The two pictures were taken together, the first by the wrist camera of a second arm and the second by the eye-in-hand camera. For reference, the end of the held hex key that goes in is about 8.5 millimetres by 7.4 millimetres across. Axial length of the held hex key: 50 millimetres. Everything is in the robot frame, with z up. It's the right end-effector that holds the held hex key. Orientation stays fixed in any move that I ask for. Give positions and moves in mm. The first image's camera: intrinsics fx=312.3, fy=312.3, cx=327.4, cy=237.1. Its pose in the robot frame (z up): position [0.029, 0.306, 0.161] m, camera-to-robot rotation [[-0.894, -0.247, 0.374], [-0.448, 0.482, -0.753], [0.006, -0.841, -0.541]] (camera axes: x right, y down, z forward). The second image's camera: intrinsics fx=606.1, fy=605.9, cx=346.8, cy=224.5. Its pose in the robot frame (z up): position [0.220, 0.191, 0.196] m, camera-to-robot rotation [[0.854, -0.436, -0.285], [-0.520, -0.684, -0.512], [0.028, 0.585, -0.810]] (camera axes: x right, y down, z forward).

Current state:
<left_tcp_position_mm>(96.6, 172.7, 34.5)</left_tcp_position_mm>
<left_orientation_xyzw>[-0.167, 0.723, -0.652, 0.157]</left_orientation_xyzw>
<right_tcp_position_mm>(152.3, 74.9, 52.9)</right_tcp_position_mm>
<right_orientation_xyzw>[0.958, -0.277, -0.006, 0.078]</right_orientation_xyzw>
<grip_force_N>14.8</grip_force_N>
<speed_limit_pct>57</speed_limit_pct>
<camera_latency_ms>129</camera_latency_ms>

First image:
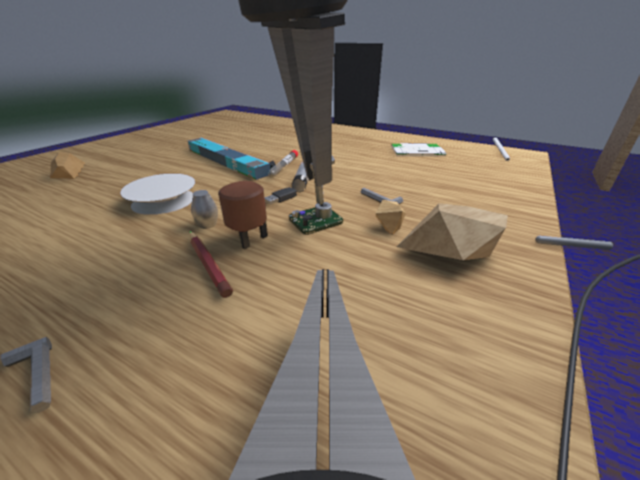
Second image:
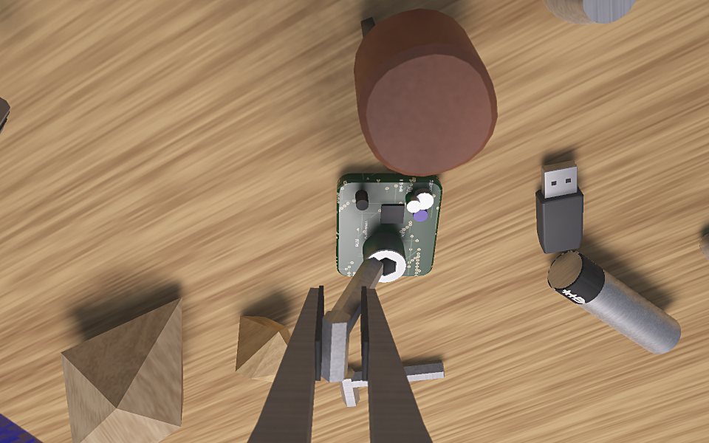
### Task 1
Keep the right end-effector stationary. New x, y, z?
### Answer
(152.3, 74.9, 52.9)
